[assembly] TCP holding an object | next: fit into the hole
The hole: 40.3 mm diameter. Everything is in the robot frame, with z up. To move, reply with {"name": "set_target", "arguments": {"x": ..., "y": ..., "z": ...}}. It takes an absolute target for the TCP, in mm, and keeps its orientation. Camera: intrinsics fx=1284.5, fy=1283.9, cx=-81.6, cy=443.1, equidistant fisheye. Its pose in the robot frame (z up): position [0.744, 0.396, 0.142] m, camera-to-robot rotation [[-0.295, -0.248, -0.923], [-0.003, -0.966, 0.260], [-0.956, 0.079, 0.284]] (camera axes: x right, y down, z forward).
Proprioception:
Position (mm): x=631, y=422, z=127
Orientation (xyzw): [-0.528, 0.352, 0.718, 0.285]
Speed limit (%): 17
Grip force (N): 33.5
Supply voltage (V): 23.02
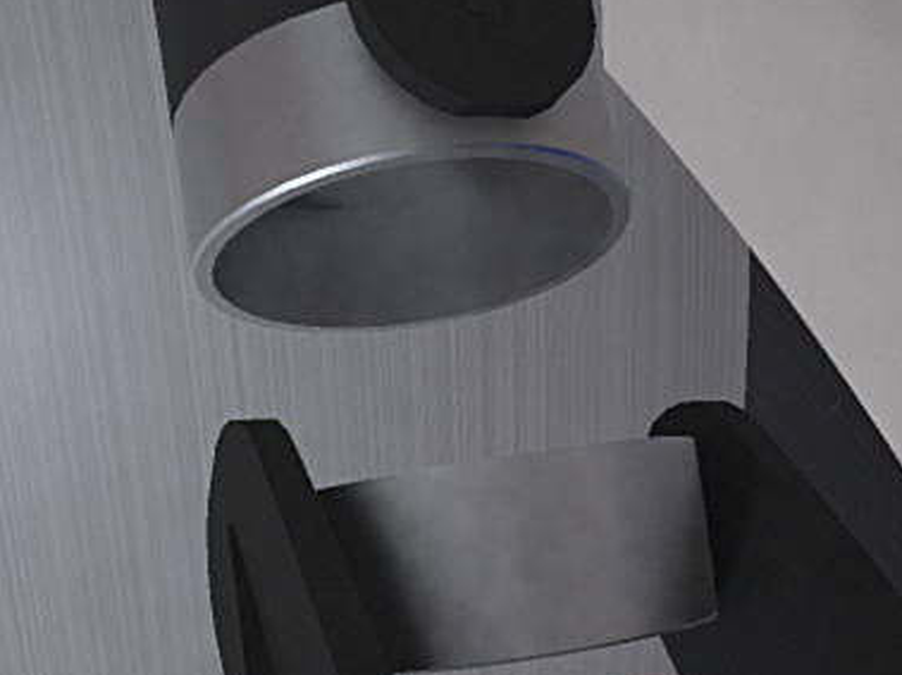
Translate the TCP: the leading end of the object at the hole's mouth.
{"name": "set_target", "arguments": {"x": 623, "y": 446, "z": 129}}
